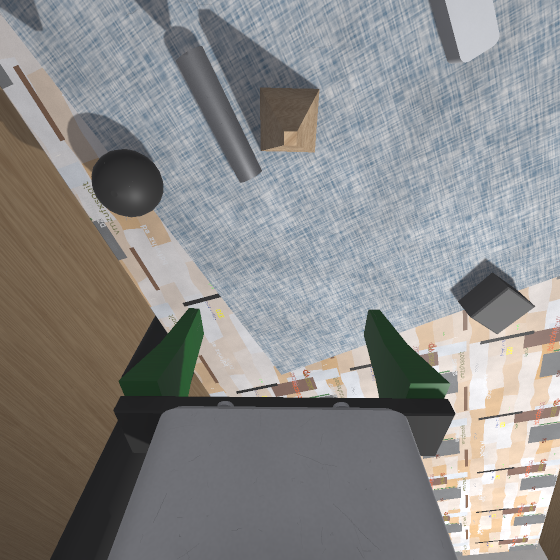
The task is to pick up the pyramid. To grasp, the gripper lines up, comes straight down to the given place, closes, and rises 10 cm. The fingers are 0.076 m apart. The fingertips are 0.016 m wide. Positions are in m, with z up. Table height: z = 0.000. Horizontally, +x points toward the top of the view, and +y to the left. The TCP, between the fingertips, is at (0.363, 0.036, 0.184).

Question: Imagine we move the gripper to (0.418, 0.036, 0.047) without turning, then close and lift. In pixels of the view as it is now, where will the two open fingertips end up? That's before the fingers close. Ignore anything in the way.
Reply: (233, 143) and (336, 143)

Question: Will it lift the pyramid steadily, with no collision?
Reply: Yes
